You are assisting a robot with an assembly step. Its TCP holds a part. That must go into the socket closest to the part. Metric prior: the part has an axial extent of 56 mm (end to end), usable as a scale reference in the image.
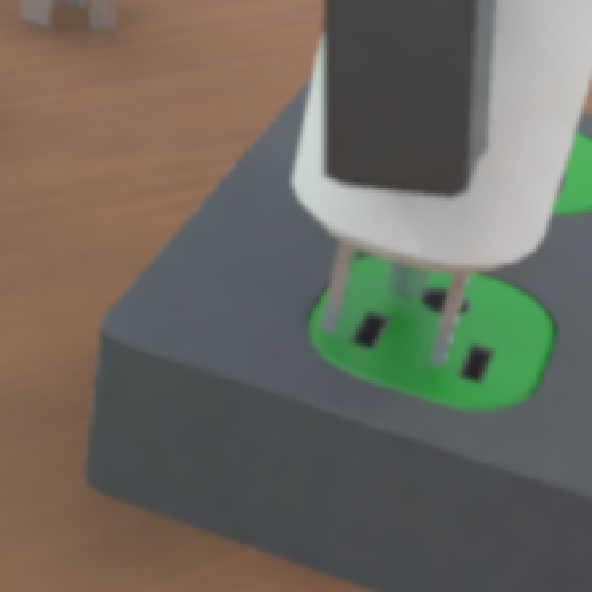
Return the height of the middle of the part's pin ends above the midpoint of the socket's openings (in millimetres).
1.8 mm
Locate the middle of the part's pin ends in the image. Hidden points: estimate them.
(394, 314)
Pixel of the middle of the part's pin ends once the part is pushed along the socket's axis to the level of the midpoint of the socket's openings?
(391, 326)
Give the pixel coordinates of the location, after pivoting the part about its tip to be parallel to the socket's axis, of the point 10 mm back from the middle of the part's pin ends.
(410, 241)
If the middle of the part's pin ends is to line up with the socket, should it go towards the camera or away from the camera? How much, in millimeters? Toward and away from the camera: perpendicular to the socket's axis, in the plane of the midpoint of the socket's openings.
away, 2.6 mm
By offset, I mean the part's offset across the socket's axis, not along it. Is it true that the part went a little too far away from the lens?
No
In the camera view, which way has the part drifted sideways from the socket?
To the left
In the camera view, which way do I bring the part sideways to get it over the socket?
To the right
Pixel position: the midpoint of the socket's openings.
(433, 324)
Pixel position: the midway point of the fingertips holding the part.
(451, 71)
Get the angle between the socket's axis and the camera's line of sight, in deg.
58°
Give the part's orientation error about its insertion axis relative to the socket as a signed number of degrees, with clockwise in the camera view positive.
-4°
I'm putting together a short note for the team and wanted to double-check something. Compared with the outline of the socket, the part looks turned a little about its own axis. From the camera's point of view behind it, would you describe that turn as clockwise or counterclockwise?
Counterclockwise
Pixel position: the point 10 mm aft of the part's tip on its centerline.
(412, 241)
